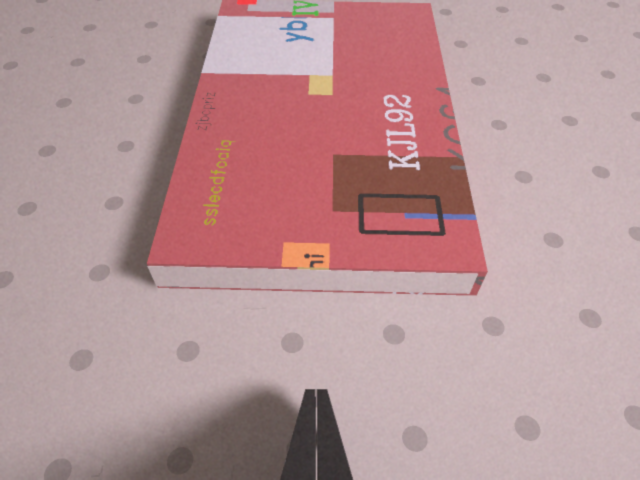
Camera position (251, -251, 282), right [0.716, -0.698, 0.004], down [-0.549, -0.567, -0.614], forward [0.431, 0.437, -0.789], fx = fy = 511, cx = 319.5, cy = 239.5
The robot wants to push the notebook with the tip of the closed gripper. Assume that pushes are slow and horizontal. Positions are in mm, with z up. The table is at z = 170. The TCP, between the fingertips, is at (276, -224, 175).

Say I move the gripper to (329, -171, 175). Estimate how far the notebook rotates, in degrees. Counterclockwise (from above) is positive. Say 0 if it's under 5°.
0

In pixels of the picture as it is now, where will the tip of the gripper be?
(320, 163)

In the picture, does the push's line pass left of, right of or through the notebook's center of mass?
Through it
